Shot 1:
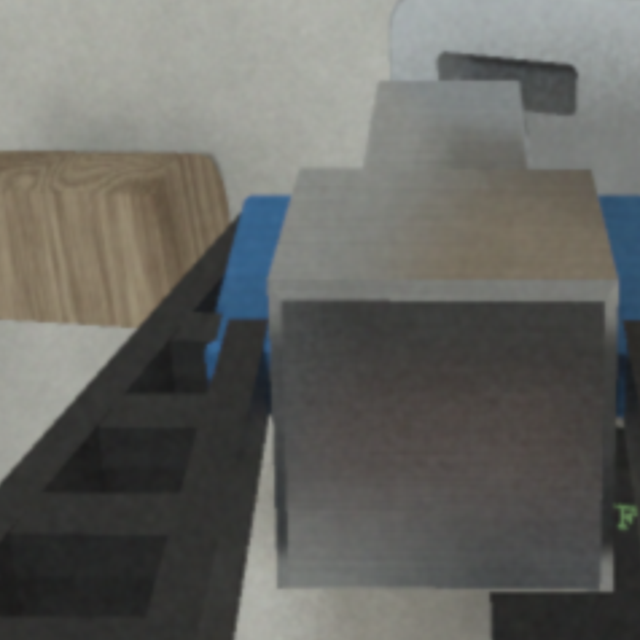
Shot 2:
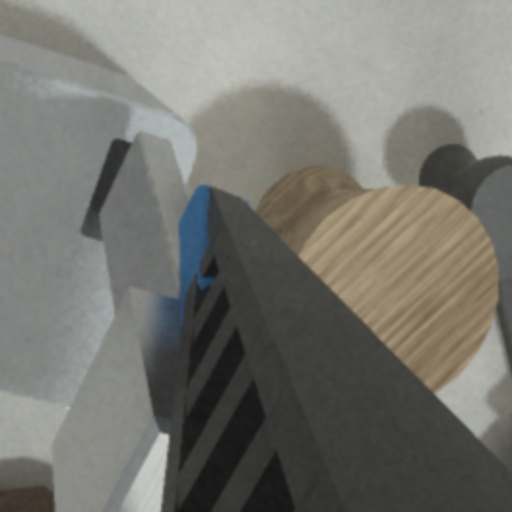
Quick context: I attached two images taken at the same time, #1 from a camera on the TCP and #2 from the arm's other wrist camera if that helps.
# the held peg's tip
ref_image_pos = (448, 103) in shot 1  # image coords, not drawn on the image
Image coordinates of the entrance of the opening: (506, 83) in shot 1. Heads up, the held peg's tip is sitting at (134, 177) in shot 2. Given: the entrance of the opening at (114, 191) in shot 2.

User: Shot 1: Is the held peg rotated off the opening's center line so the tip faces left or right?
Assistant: Left

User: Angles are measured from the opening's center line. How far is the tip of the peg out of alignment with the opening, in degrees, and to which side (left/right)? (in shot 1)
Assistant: 17 degrees, left

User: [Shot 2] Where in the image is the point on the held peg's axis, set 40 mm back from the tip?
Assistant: (175, 353)

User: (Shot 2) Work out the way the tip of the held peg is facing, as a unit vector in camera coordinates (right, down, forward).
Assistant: [-0.14, -0.40, 0.90]

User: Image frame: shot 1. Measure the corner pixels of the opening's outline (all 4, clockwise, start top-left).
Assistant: (437, 50), (577, 64), (577, 117), (437, 101)

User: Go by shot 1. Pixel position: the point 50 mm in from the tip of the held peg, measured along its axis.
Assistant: (445, 328)

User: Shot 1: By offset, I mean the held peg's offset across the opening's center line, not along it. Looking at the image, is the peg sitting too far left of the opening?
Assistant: Yes

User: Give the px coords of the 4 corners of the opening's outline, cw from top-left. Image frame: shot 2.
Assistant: (113, 136), (149, 147), (115, 245), (78, 234)

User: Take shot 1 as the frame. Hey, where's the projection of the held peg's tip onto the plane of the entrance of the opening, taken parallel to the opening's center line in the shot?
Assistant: (468, 78)

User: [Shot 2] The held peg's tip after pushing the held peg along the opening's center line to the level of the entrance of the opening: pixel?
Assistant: (124, 164)

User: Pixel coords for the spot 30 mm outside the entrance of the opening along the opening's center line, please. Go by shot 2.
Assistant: (155, 253)
